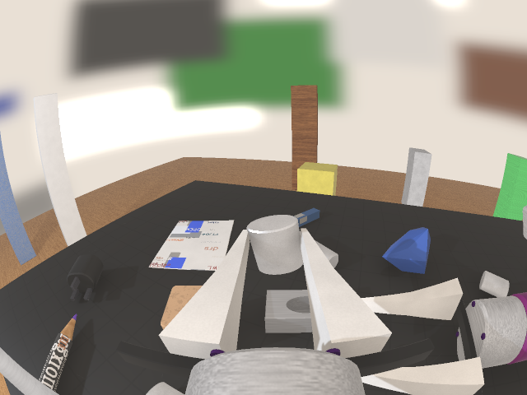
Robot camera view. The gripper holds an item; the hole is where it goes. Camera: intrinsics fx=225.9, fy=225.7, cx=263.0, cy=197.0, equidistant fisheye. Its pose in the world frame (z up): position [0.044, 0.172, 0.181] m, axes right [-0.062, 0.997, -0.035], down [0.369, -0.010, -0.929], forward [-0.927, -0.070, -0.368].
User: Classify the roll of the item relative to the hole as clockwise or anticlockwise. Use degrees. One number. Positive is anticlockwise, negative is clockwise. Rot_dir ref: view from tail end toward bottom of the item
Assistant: 1
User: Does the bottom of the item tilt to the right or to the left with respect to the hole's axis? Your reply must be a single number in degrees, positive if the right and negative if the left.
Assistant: 8
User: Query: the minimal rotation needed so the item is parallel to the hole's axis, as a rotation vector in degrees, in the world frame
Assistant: [-9, -6, 0]
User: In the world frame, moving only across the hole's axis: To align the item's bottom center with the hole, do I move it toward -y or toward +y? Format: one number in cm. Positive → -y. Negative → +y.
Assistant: -2.3
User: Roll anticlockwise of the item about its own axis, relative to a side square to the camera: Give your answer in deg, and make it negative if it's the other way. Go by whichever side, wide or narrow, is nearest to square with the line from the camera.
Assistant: -6
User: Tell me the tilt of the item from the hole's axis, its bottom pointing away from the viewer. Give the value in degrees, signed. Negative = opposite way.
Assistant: 7
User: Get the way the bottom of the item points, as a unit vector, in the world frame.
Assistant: [-0.11, 0.15, -0.98]
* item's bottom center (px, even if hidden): (280, 265)
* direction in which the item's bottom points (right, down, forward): [0.19, 0.87, 0.45]
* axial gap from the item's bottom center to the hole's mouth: 4.6 cm
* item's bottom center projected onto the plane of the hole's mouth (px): (280, 304)
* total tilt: 11 degrees
